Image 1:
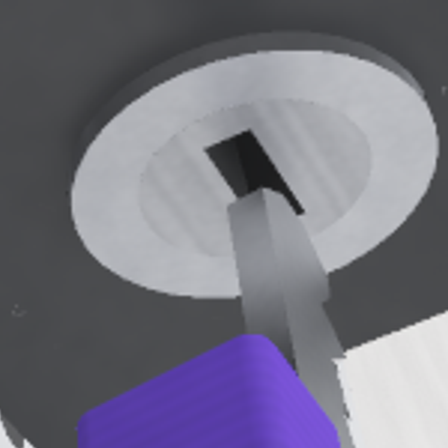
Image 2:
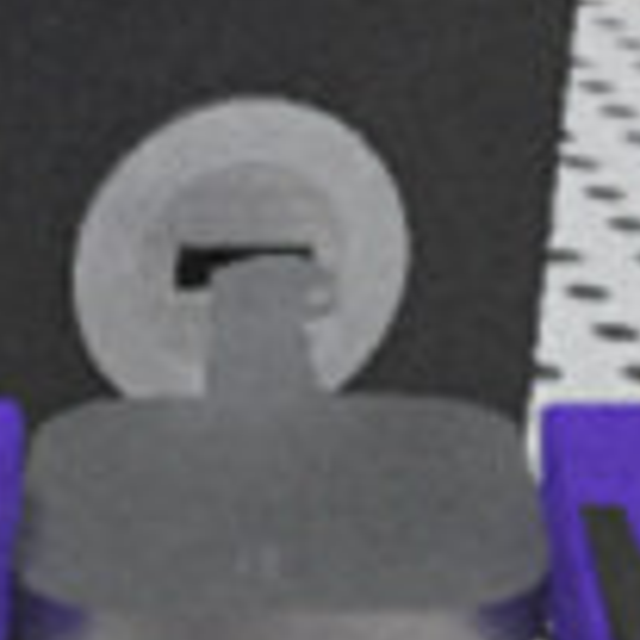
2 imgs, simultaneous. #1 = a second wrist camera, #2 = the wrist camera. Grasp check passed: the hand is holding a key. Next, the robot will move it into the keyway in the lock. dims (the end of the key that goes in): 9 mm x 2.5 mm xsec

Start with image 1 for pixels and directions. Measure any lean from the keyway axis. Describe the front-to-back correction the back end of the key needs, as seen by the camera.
Leaning away from the camera
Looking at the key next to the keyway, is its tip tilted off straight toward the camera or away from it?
Its tip is tilted off away from the camera.
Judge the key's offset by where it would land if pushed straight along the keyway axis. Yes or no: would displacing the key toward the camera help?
Yes
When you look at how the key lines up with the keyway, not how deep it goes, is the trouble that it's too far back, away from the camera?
Yes
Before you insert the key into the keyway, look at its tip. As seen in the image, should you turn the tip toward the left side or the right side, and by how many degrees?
The left side, 3 degrees
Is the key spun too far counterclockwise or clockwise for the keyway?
Counterclockwise
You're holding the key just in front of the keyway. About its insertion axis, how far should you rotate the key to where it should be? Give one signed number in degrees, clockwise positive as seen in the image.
+5°
